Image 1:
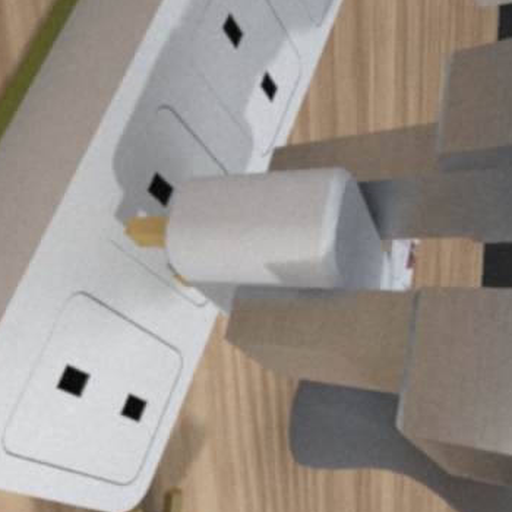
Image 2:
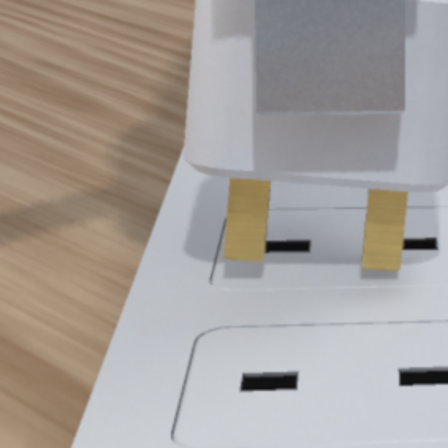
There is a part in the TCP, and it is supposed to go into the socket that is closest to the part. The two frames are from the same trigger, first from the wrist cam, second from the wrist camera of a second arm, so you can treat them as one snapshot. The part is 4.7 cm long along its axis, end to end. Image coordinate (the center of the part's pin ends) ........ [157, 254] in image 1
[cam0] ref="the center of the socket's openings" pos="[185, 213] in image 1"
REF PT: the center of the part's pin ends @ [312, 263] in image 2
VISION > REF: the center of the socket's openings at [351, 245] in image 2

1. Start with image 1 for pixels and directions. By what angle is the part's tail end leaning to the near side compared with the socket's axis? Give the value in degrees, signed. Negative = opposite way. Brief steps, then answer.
Tip at [157, 254]
30 mm back along its center line: [277, 260]
If it were straight, that would be at [266, 271]
The difference has a component of 11.3 px to the far side
At about 2.65 px/mm, that's 11.3 / 2.65 = 4.3 mm
Its tail end leans asin(4.3 / 30) = 8° that way, so its tip points to the near side
Final answer: -8
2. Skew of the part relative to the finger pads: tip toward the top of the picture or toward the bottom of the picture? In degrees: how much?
0°
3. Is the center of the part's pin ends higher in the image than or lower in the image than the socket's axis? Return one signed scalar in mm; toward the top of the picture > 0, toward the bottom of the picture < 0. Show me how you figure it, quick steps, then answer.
Tip at [157, 254], socket at [185, 213]
Gap along the axis ≈ 3.2 mm
Pushed straight in, it lands at [148, 253]
Its miss has a component of 44.2 px toward the bottom of the picture
Scale that way ≈ 4.02 px/mm
Offset = 44.2 / 4.02 = 11.0 mm
Final answer: -11.0
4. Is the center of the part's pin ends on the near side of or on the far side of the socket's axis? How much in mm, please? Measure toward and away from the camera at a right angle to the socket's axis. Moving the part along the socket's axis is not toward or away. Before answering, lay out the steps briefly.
Image 1: tip at [157, 254], socket at [185, 213]
Image 2: tip at [312, 263], socket at [351, 245]
Let g be the gap along the axis, d the offset away from image 1's camera, and s the offset downward in image 1
s ≈ 11.0 mm
In image 1 it looks -5.8 mm out along the axis: 0.76 g + 0.65 d - 0.03 s = -5.8
In image 2 it looks -6.3 mm across the axis (right is positive): 0.91 d + 0.41 s = -6.3
Solving: g = 3.0 mm, d = -11.9 mm
Final answer: 11.9 mm to the near side
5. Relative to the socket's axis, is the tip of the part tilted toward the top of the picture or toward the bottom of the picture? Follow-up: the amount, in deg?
4° down
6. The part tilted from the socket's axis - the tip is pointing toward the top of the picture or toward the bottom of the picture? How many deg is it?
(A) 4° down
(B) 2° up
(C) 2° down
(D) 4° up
A
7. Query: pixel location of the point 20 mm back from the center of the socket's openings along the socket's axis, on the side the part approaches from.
[251, 217]
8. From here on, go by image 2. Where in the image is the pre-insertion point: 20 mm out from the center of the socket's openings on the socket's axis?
[351, 136]
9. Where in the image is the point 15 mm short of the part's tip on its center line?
[321, 174]
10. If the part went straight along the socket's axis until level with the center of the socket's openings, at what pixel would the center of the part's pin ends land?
[313, 280]
